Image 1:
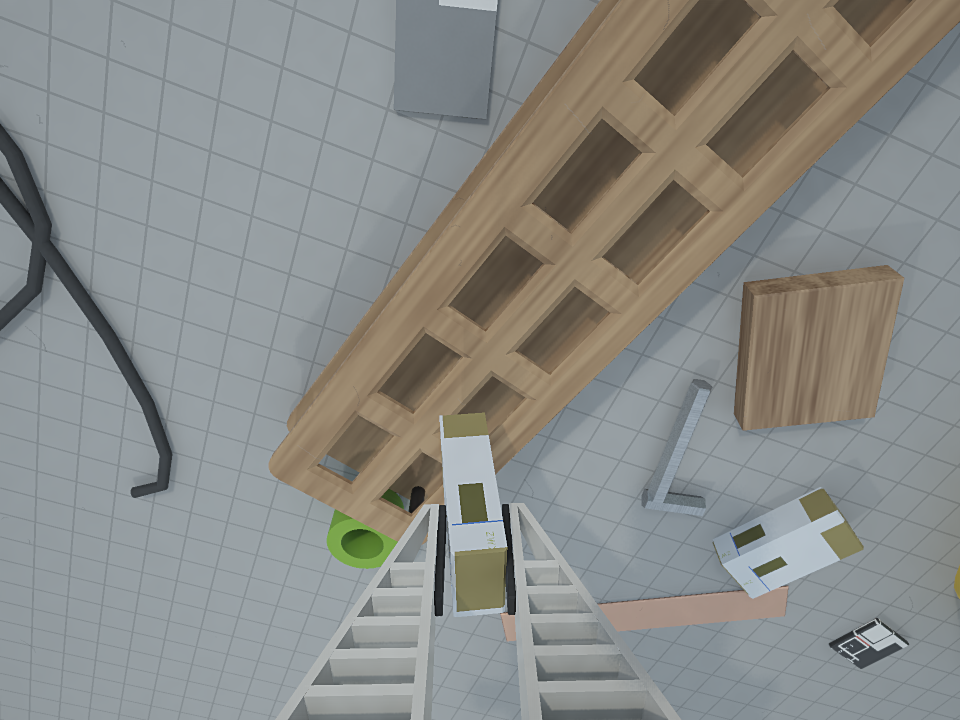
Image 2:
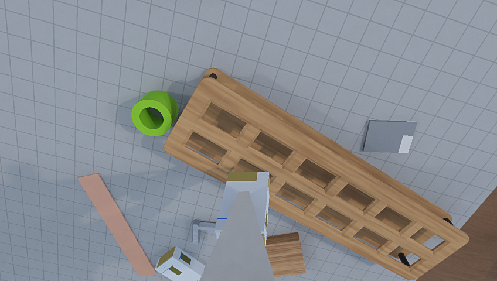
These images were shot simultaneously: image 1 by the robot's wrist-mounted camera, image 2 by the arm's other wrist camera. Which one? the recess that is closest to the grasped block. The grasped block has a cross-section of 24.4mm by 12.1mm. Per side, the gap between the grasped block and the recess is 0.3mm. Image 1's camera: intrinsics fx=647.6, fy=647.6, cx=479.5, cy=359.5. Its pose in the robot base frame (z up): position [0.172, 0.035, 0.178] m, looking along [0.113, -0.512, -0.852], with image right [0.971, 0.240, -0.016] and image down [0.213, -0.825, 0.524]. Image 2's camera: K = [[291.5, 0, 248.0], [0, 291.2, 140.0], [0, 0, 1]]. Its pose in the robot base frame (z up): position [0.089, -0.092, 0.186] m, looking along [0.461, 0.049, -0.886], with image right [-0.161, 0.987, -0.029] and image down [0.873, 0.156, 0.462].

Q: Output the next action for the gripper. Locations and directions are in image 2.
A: Swing the grasped block's tail end 4.5° right and 7.5° towards the camera, pivoting on its leading end. Twist it 37.4° clockwise, as seen from its tail end. Shift the grasped block 1 mm right and 6 mm away from the camera. Then guide it straight in.
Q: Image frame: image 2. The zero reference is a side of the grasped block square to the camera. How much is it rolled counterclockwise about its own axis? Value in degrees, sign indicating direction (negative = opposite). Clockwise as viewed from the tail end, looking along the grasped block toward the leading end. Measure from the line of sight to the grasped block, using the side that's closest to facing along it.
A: 11.9
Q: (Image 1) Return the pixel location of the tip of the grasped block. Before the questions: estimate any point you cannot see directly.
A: (462, 445)
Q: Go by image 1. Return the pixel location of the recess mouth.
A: (483, 418)
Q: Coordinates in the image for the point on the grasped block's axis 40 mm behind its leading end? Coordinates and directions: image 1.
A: (477, 567)
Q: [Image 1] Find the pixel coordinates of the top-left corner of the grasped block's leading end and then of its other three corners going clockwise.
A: (441, 415), (482, 412), (481, 472), (444, 475)
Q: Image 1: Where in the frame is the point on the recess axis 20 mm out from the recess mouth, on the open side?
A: (482, 462)
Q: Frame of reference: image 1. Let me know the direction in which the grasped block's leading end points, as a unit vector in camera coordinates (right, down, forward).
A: [-0.10, -0.60, 0.80]
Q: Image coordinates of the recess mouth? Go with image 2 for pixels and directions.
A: (252, 175)
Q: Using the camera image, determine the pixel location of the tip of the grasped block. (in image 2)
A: (249, 178)
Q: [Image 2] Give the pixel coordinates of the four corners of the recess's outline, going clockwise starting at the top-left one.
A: (241, 159), (273, 177), (262, 189), (231, 173)
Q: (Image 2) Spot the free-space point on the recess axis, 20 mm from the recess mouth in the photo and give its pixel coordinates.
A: (251, 193)
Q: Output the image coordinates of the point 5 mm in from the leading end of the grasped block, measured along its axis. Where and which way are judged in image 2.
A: (249, 184)
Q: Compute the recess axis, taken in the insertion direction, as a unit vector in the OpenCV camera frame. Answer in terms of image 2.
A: [0.03, -0.46, 0.89]
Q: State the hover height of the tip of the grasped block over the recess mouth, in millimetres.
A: 12 mm
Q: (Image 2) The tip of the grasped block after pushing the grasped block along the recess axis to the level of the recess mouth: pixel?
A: (250, 168)
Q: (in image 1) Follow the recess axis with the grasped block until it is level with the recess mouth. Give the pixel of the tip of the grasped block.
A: (464, 419)
